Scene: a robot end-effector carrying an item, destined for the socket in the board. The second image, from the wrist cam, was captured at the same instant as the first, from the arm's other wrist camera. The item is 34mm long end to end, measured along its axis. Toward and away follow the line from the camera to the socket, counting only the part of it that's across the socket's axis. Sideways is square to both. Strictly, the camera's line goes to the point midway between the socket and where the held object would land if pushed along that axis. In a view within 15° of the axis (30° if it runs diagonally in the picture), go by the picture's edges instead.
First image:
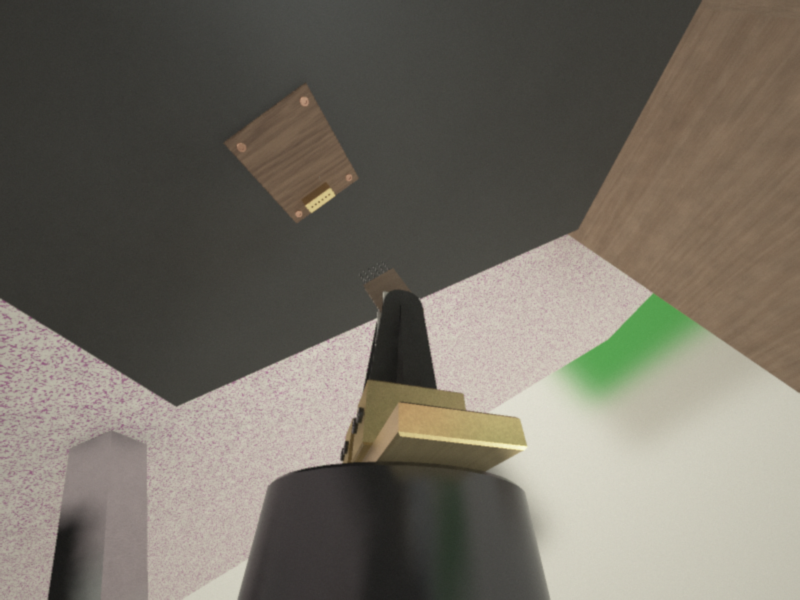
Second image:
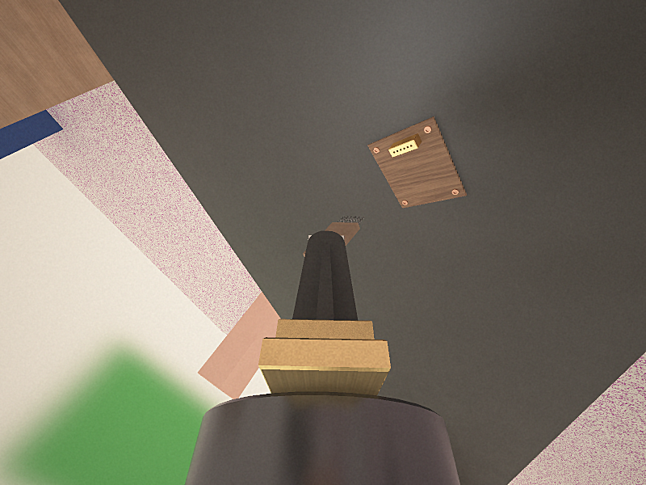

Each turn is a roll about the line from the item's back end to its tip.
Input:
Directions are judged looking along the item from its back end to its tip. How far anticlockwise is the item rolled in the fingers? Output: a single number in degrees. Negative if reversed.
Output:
26
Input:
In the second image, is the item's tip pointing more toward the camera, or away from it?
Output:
away
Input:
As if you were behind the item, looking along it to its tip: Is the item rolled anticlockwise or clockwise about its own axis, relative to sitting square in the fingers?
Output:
anticlockwise
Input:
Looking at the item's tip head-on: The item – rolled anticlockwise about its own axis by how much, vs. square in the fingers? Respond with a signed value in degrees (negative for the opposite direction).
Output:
-26
